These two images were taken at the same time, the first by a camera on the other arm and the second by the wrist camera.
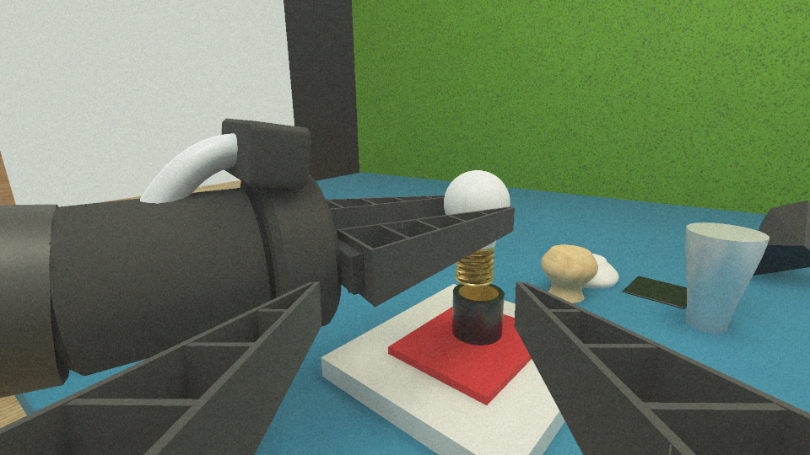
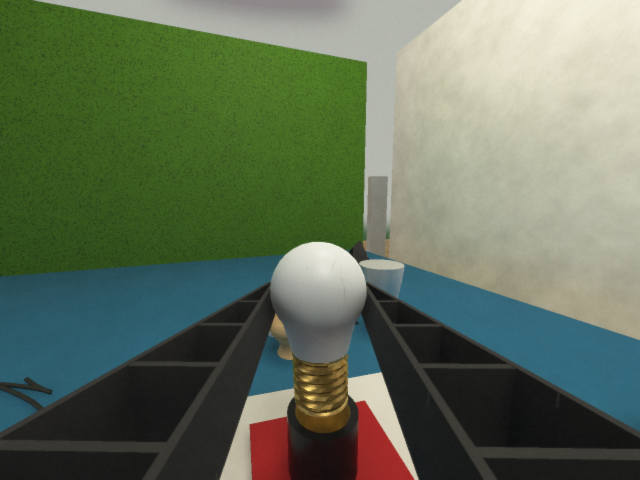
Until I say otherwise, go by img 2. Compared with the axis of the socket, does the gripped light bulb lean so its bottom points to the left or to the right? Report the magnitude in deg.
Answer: Right, 1 degree

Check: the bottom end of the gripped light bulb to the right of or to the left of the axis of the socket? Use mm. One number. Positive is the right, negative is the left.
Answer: -0.7

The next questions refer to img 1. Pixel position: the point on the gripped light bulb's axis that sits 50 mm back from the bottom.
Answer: (476, 208)

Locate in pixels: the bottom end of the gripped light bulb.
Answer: (474, 280)

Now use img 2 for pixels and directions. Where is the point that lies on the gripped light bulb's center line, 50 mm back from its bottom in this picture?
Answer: (318, 296)

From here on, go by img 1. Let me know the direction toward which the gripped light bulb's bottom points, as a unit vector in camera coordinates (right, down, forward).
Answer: [0.01, 0.97, 0.25]

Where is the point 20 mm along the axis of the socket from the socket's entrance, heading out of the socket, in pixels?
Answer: (479, 264)

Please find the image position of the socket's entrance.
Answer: (478, 292)

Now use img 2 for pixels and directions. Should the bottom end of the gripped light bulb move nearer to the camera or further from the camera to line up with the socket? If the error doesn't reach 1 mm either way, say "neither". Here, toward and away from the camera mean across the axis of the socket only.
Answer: Further

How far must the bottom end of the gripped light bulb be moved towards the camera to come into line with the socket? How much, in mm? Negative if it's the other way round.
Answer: -3.8

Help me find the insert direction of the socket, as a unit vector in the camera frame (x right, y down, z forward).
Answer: [0.01, 0.99, 0.16]

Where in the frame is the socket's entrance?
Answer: (322, 409)

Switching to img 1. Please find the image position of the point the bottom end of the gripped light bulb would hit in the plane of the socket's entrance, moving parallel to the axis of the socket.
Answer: (473, 292)

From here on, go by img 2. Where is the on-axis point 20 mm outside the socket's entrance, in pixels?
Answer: (322, 372)

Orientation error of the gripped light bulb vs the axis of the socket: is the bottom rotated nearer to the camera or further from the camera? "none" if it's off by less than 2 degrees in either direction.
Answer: none

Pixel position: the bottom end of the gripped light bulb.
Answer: (321, 398)

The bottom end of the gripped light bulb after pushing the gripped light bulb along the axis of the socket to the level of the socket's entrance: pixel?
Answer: (321, 415)

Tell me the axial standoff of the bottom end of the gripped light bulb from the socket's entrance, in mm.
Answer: 9.4 mm
